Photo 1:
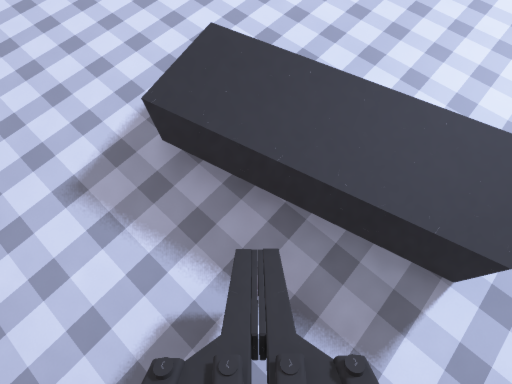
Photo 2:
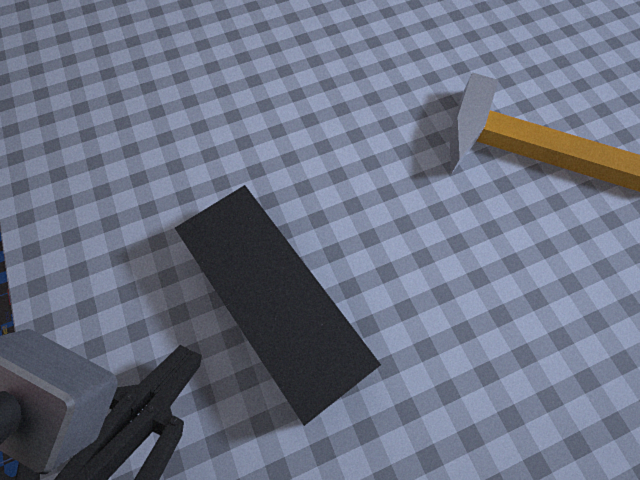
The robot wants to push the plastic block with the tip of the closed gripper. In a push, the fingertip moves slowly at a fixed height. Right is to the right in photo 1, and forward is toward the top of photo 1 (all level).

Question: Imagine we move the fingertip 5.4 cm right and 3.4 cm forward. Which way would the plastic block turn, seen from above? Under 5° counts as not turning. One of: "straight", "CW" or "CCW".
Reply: CCW

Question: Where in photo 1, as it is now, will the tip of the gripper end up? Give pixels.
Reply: (380, 181)
